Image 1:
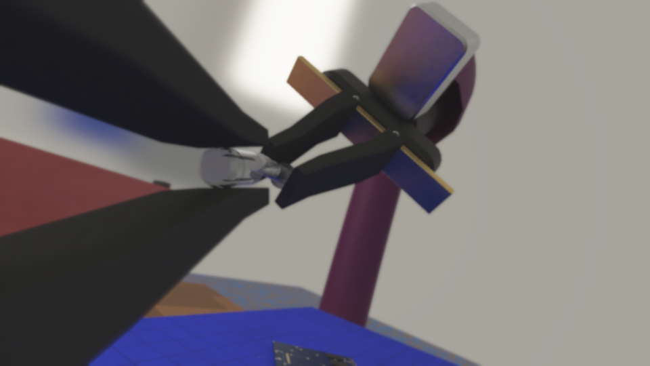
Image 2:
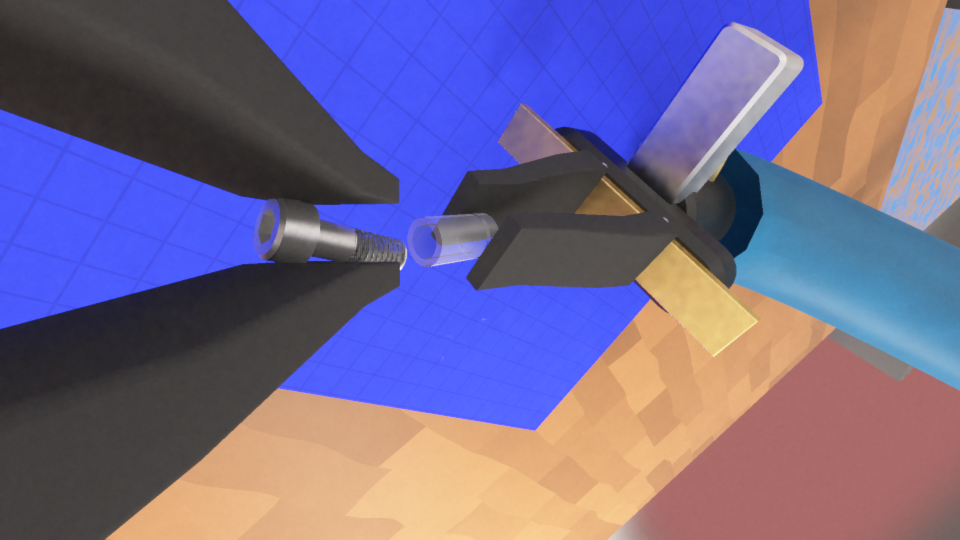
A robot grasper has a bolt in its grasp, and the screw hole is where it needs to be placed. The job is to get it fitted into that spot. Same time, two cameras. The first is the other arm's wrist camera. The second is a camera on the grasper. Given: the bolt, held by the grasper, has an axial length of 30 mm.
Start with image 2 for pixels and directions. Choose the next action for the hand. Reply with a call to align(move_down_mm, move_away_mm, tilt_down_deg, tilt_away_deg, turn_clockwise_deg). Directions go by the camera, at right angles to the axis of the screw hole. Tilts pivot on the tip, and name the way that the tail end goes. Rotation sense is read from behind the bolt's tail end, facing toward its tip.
align(-2.6, 1.5, 17, -1, 0)
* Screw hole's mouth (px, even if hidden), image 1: (247, 168)
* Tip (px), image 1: (256, 161)
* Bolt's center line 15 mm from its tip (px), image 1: (274, 171)
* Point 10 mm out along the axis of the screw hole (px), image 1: (257, 169)
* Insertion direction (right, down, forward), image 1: [-0.16, 0.02, -0.99]
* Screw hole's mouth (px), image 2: (424, 242)
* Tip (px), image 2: (397, 256)
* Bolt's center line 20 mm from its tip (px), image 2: (317, 238)
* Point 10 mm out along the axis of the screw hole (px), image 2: (392, 245)
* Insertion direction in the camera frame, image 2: [0.65, -0.13, 0.75]
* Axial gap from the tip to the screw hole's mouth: 10.3 mm
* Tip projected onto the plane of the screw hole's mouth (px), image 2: (429, 251)
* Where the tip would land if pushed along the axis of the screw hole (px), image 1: (246, 160)

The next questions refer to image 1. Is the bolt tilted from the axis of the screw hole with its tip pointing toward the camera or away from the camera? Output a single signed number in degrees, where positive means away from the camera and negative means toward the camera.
+12

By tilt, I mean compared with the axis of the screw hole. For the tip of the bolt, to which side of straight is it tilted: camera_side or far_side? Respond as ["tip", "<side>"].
["tip", "far_side"]

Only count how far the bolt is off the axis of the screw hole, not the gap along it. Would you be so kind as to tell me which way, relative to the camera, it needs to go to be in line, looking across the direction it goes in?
Toward the camera
